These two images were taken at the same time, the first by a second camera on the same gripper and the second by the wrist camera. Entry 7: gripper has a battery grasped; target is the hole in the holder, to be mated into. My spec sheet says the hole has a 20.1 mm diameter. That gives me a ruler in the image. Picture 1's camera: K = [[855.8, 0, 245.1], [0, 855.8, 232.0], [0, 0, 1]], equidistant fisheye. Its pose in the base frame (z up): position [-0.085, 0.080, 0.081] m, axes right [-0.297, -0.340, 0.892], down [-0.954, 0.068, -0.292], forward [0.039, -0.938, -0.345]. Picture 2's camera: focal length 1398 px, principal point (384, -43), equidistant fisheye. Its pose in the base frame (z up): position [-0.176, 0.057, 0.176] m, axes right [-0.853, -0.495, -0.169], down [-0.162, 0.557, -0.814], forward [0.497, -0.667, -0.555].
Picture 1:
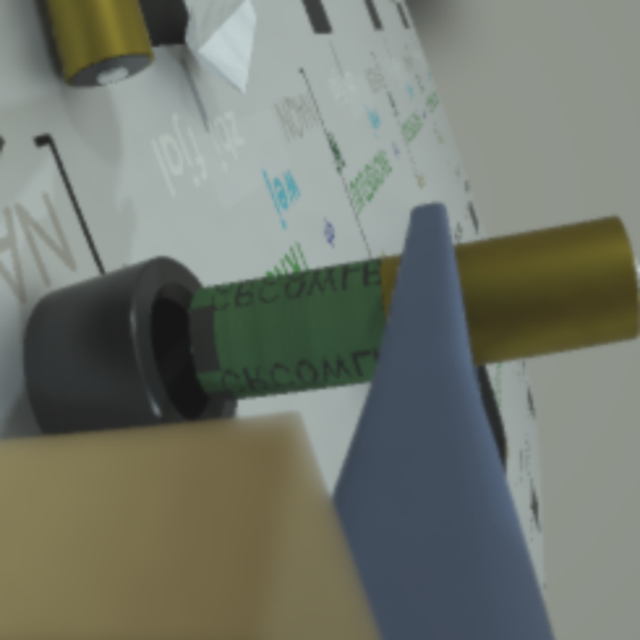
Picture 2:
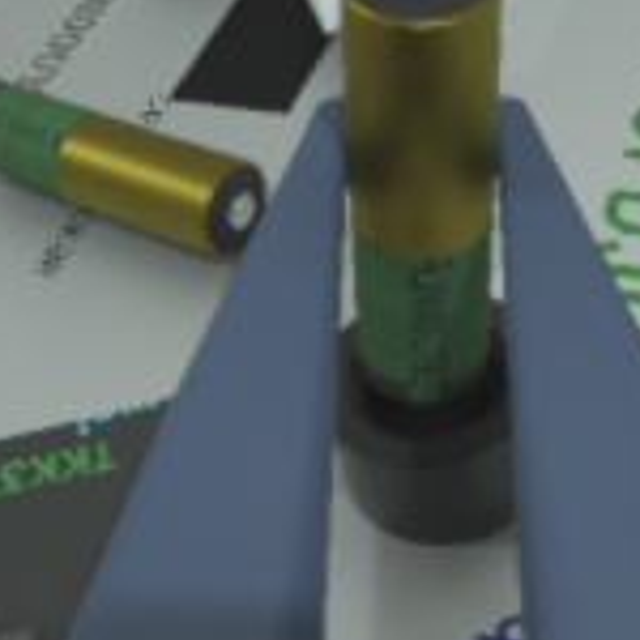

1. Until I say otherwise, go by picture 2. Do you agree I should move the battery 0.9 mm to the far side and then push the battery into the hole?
Not yet. That move goes the wrong way. Tilt the battery's back end 8 degrees left, pivoting on its tip. Shift the battery 0.9 mm to the near side. Then push it straight in.

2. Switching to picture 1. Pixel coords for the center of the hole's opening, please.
(190, 355)

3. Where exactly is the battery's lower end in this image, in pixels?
(209, 344)

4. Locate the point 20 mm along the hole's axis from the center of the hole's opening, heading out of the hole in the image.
(306, 323)

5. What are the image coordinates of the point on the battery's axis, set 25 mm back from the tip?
(365, 321)

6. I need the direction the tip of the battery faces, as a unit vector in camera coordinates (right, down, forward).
[-0.95, 0.17, 0.28]

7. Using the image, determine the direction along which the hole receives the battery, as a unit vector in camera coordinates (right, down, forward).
[-0.89, 0.29, 0.34]

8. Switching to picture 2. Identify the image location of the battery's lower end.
(423, 353)

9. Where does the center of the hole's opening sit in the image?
(429, 372)

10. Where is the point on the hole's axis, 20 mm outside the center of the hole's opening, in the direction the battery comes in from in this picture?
(407, 279)

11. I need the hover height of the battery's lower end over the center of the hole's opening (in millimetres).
3.4

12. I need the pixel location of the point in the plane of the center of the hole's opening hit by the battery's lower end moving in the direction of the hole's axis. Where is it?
(426, 368)

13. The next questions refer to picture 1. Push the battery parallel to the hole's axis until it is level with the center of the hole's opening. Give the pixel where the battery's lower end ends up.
(190, 350)
